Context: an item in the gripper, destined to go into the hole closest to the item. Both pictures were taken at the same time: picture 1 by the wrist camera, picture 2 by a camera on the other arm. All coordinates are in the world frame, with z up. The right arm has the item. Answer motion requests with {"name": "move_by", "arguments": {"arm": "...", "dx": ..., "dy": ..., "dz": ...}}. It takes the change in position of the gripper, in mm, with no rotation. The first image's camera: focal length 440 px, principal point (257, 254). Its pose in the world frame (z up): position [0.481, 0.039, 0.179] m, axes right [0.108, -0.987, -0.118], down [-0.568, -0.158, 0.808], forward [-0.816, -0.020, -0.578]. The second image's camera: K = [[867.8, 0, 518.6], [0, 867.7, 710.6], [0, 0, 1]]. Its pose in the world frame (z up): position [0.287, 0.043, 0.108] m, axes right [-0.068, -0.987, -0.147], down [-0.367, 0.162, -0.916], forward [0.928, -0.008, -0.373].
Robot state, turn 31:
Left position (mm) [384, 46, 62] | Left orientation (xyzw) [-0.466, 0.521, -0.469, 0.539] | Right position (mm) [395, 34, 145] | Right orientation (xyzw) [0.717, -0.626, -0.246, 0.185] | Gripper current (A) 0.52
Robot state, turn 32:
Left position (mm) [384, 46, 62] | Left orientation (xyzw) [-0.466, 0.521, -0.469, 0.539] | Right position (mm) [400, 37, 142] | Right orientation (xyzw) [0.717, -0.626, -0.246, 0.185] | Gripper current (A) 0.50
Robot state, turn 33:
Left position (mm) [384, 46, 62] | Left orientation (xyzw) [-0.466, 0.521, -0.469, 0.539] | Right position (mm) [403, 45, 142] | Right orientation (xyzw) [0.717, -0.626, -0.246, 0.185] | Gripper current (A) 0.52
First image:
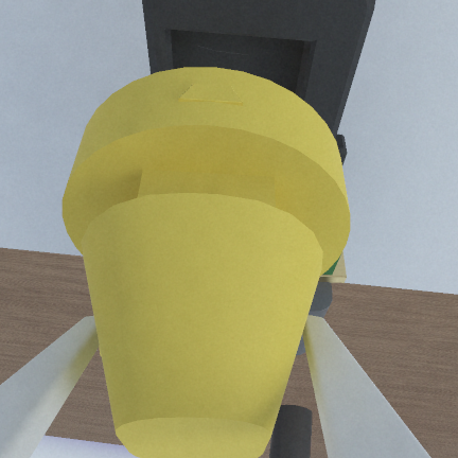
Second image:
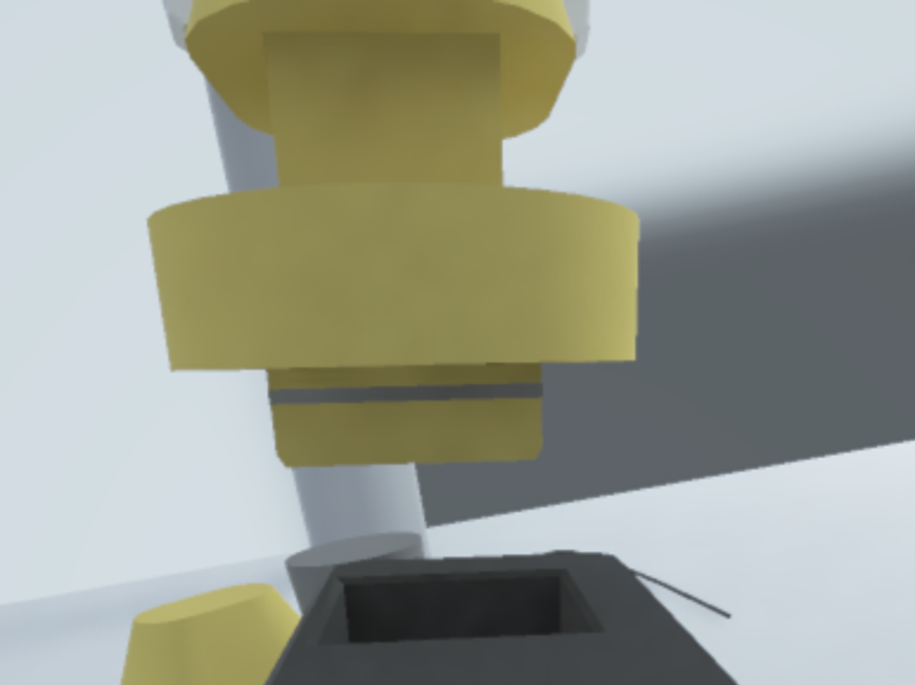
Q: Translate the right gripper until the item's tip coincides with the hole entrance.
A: {"name": "move_by", "arguments": {"arm": "right", "dx": 0, "dy": -2, "dz": -21}}

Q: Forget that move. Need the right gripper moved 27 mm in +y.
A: {"name": "move_by", "arguments": {"arm": "right", "dx": 0, "dy": 27, "dz": 0}}
